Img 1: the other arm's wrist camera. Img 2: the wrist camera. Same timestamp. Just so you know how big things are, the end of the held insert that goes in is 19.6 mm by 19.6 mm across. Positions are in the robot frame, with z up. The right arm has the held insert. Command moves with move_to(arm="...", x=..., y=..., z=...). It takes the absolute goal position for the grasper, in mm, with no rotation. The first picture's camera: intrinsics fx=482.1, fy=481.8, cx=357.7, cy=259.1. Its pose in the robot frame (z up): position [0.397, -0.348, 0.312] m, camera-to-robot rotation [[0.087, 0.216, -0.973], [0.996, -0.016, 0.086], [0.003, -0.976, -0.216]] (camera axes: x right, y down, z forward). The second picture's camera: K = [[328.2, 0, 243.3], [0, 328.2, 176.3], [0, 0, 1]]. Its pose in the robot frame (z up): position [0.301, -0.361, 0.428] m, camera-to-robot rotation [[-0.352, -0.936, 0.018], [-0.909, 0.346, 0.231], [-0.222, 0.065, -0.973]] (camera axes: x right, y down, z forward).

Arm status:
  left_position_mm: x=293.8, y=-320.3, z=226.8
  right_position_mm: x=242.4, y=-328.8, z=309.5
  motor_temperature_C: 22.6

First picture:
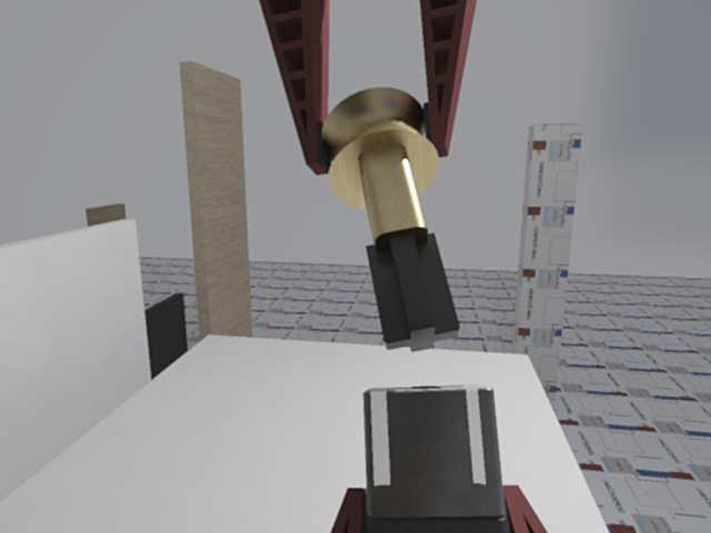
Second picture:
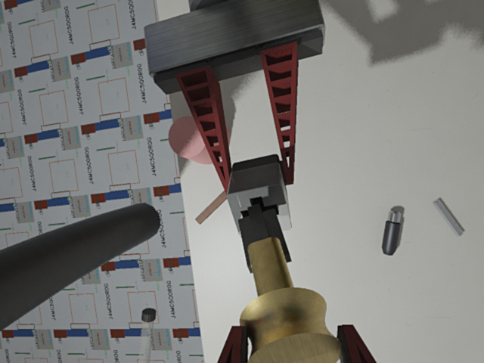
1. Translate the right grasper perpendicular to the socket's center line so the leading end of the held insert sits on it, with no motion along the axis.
move_to(arm="right", x=237.9, y=-327.9, z=307.3)

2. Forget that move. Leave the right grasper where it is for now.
move_to(arm="right", x=242.4, y=-328.8, z=309.5)
